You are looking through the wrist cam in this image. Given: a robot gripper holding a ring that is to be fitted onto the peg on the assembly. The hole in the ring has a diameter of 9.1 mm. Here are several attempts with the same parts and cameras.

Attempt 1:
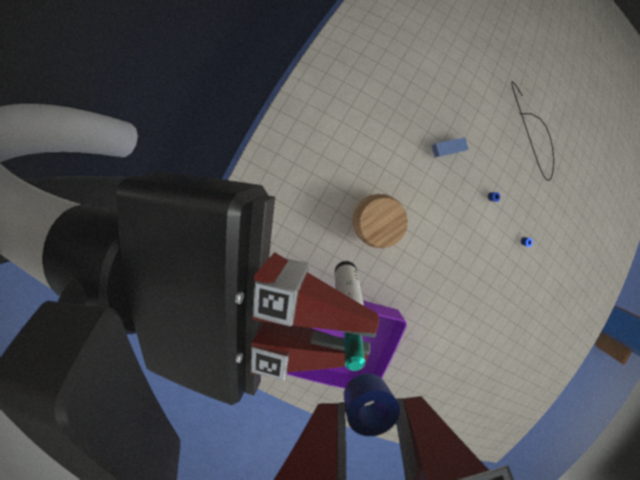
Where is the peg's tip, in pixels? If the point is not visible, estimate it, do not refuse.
[355, 366]
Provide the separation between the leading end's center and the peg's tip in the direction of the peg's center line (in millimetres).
15.7 mm

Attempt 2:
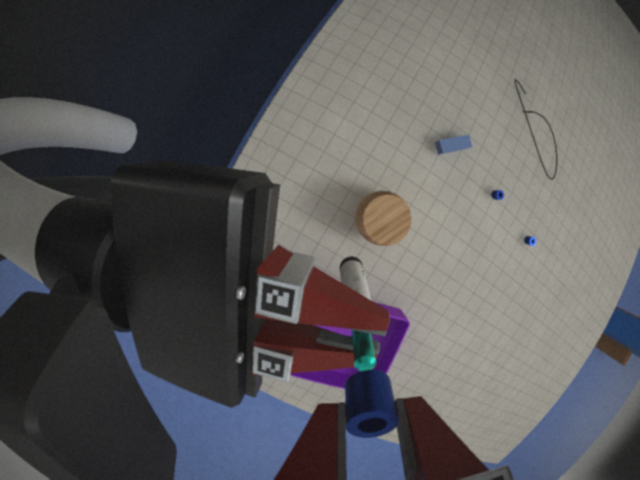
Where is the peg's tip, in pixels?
[365, 366]
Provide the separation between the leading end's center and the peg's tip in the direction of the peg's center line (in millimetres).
9.1 mm

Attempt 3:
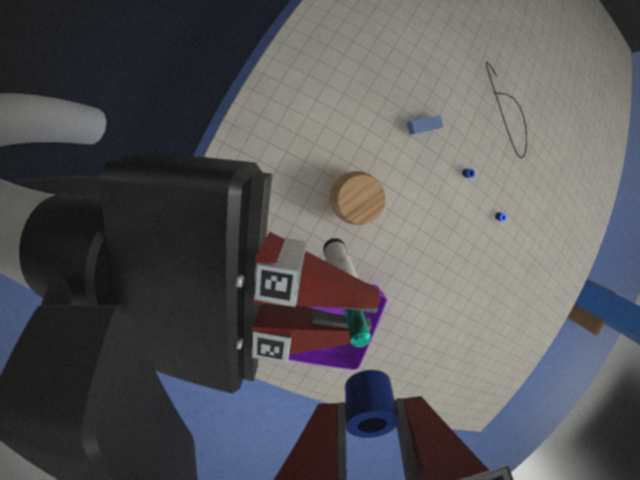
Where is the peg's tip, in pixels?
[361, 342]
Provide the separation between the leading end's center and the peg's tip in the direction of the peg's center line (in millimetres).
21.0 mm

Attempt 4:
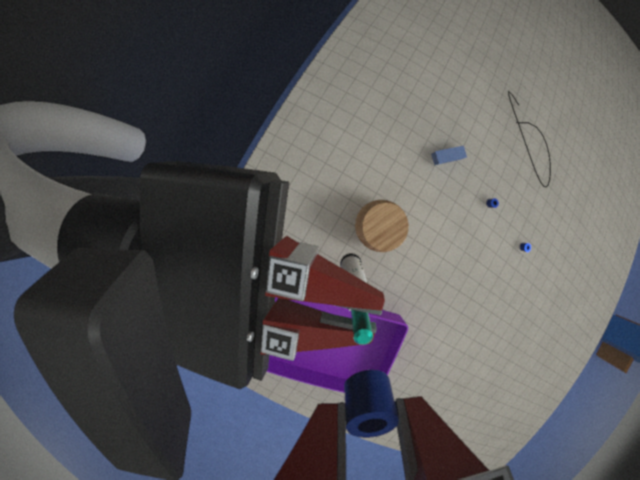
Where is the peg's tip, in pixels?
[363, 339]
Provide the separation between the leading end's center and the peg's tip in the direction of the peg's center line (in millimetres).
25.1 mm

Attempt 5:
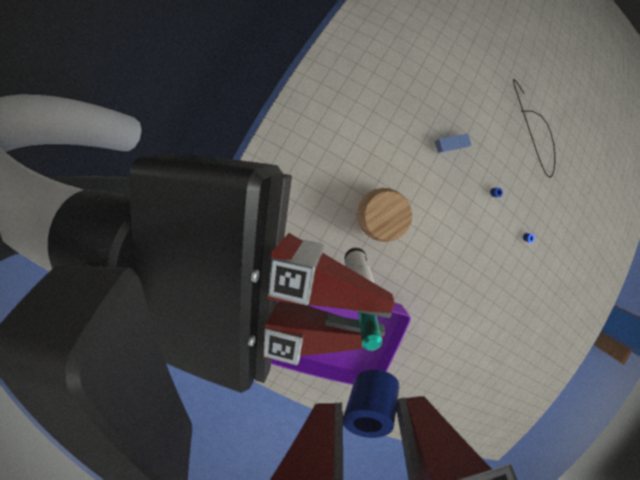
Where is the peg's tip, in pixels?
[372, 345]
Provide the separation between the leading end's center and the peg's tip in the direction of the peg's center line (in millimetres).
18.7 mm

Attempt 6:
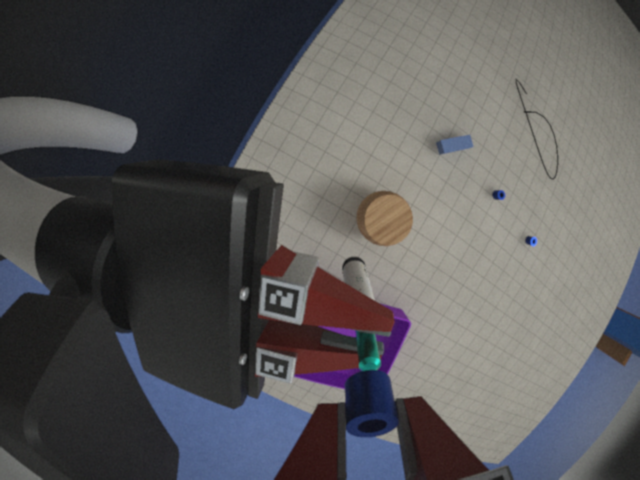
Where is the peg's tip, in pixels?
[370, 367]
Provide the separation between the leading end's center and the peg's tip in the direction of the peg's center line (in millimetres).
8.0 mm

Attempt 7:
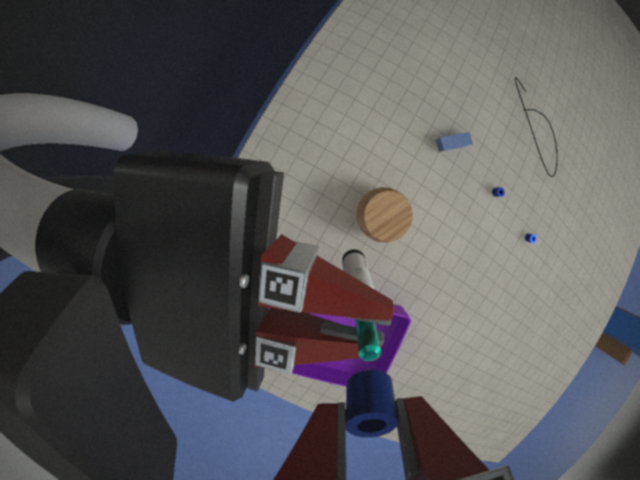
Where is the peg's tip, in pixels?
[370, 355]
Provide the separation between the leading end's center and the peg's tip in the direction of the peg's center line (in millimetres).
10.3 mm

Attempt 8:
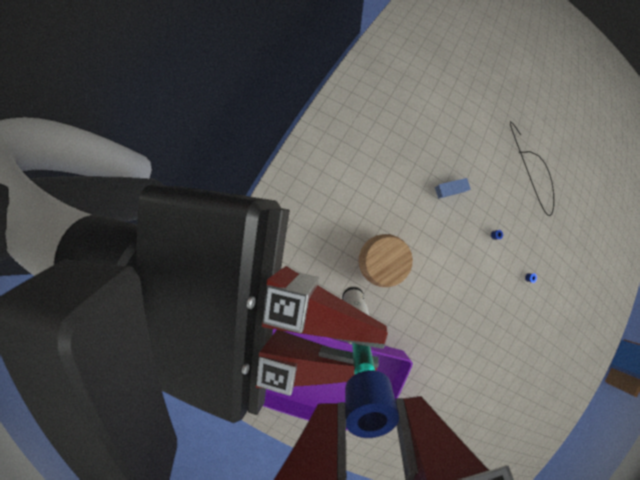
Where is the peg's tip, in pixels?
[364, 373]
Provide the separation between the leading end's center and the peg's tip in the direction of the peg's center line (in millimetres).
11.9 mm
